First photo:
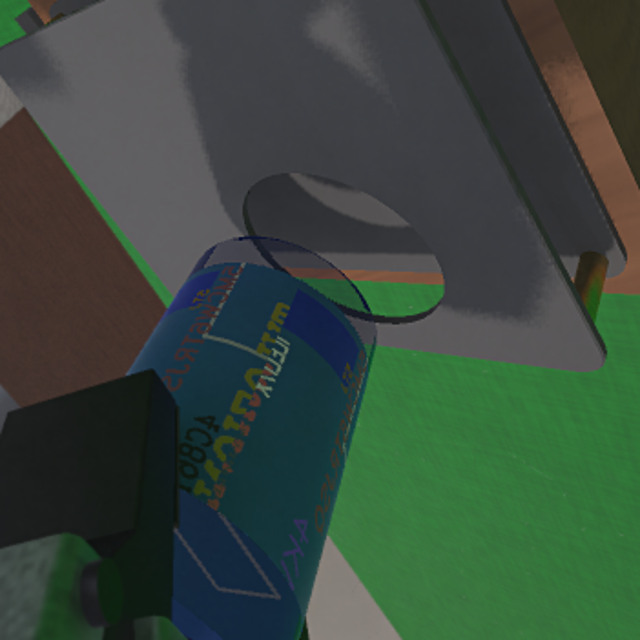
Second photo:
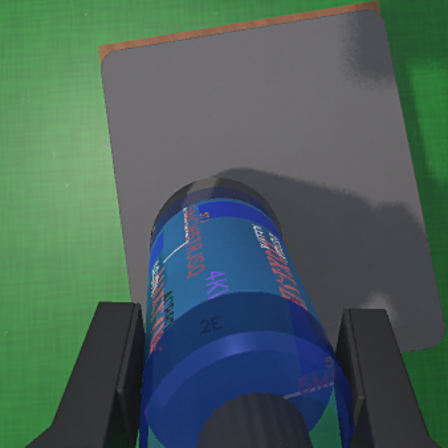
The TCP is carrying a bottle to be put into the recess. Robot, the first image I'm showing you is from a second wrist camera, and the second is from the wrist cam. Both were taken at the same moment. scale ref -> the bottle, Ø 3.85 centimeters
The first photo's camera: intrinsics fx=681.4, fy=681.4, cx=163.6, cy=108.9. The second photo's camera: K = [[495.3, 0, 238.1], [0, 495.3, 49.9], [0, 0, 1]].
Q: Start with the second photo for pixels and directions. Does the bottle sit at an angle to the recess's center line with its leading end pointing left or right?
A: Left
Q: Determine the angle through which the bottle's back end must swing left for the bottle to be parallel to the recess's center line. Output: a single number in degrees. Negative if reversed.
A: 9
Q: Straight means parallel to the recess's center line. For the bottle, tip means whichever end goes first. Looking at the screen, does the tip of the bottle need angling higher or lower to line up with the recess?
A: Lower
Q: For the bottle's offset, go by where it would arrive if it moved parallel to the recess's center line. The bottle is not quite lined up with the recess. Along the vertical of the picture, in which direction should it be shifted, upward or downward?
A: Downward
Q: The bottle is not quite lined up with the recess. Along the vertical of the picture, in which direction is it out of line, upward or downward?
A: Upward
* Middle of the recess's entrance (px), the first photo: (335,251)
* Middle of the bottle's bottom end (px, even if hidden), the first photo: (281,308)
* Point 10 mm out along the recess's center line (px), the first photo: (315,287)
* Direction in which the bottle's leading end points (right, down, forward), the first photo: [0.43, -0.46, 0.78]
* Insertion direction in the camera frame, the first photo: [0.55, -0.61, 0.57]
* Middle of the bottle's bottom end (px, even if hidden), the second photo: (214,245)
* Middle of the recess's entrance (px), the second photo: (216,245)
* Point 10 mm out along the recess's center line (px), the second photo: (214,254)
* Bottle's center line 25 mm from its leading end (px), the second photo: (224,295)
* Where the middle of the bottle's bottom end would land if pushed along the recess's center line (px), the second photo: (217,231)
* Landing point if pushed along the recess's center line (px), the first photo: (316,248)
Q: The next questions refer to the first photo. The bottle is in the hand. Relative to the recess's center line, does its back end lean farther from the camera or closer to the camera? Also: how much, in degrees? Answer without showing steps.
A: 15° closer
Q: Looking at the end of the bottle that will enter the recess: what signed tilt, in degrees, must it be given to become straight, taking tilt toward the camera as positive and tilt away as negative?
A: 15°
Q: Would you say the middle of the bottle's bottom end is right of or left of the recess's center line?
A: Left
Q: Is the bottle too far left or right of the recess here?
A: left
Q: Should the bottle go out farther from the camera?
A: No
